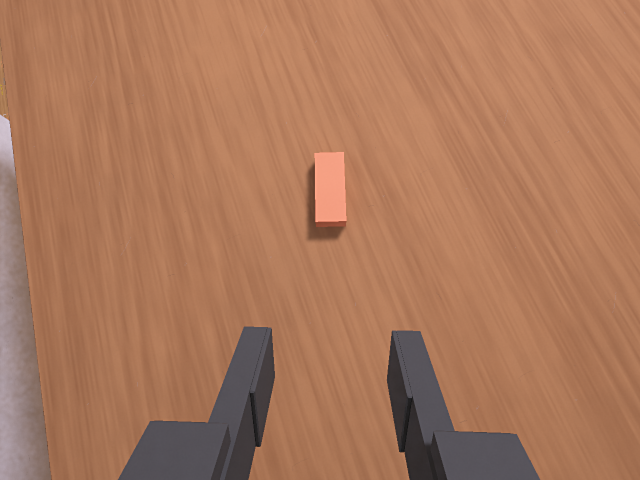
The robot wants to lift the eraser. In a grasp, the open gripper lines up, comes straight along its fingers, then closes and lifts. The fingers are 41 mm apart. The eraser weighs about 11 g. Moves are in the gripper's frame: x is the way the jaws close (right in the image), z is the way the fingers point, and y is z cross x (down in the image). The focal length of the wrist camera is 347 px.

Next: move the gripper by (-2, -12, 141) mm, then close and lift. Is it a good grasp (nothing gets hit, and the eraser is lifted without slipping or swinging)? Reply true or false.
true

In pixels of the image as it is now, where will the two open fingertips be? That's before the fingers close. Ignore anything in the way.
(302, 200) and (359, 201)
